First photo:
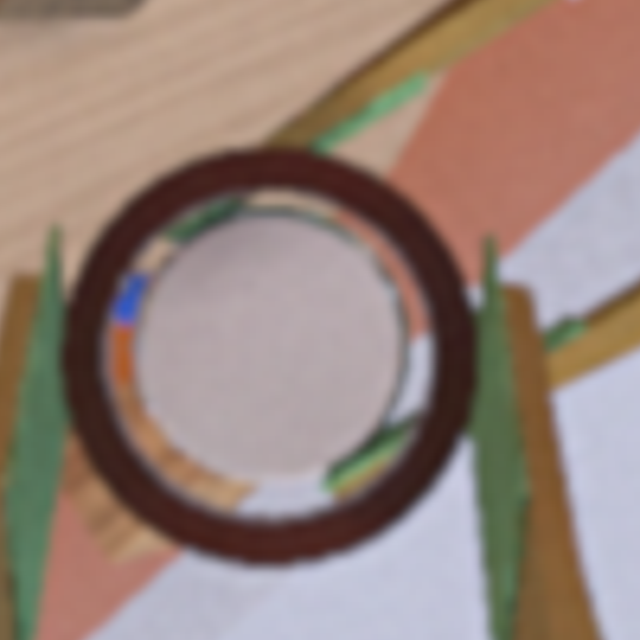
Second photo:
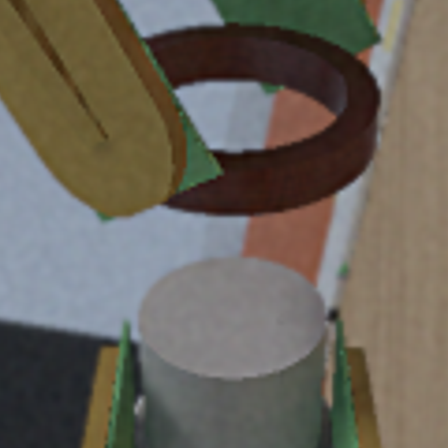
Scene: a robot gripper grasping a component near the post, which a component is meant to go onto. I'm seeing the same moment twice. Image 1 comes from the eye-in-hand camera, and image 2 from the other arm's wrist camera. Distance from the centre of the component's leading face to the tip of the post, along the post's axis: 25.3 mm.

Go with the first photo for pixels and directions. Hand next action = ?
It's lined up and straight, so slide it straight on.
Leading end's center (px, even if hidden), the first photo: (269, 353)
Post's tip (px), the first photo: (270, 347)
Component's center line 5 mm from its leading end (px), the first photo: (269, 354)
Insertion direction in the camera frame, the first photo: [0.03, 0.09, 1.00]
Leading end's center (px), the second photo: (232, 135)
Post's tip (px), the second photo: (232, 313)
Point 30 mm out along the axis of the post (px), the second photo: (232, 98)
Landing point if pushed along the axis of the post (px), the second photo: (233, 313)
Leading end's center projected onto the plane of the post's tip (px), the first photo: (270, 346)
